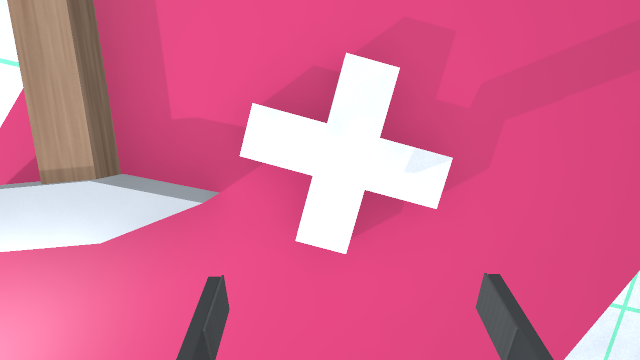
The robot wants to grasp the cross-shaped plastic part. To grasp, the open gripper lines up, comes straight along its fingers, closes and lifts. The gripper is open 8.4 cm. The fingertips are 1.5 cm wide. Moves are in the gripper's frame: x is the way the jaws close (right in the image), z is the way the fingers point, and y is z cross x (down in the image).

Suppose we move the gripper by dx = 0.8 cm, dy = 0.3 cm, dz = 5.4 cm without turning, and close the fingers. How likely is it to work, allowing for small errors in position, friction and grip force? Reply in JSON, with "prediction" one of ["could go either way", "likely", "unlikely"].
{"prediction": "likely"}

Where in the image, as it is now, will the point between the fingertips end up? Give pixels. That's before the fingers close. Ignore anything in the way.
[360, 210]

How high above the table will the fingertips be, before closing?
1.0 cm
